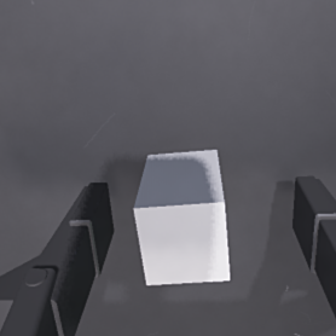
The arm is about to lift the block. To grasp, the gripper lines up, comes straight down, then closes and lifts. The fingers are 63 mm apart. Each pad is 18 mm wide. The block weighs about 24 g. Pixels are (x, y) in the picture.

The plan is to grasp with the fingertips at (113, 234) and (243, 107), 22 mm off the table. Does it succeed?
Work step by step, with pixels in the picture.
Way in: clear.
The fingers overlap it by 12 mm from their tips.
They meet a corner or a slope.
That's too steep for friction to hold.
Answer: No
